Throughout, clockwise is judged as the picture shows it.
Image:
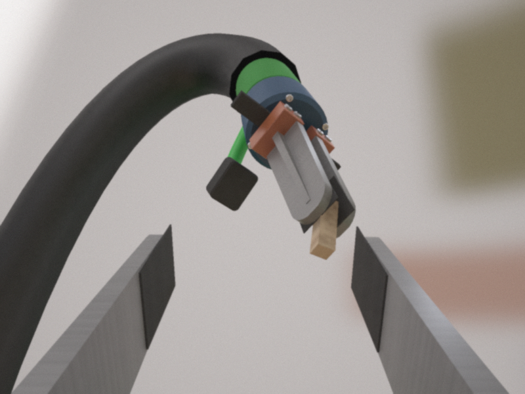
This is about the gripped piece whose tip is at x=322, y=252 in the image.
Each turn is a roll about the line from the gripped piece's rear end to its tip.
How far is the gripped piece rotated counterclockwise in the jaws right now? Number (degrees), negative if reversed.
18
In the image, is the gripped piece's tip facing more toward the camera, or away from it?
Toward
